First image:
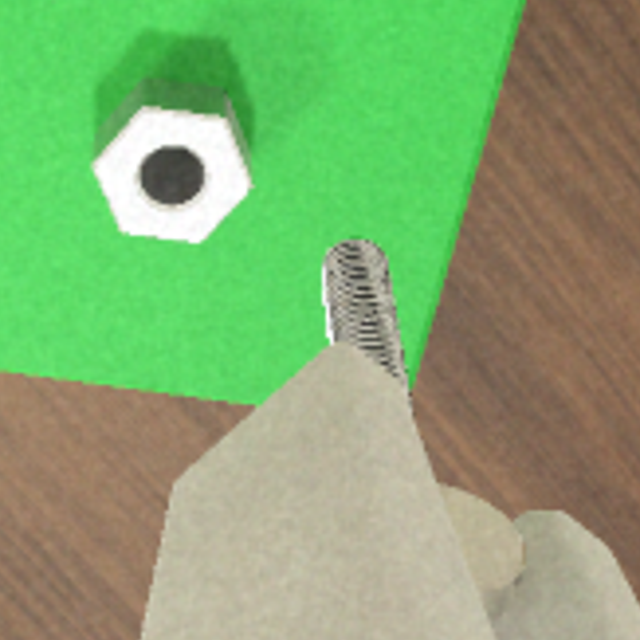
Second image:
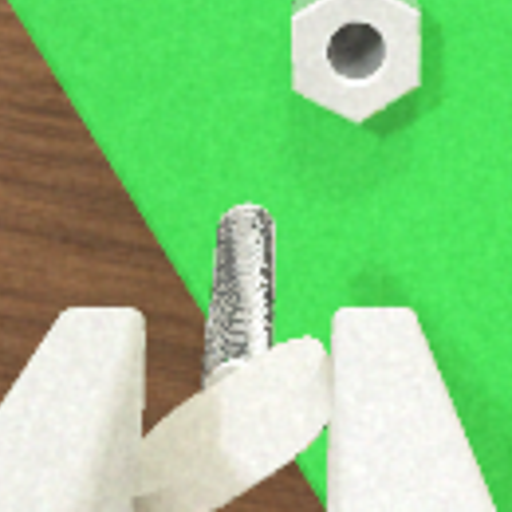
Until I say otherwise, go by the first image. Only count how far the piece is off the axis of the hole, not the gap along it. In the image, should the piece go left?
Yes

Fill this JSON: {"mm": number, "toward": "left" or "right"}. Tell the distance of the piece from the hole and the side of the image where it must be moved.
{"mm": 13.7, "toward": "left"}
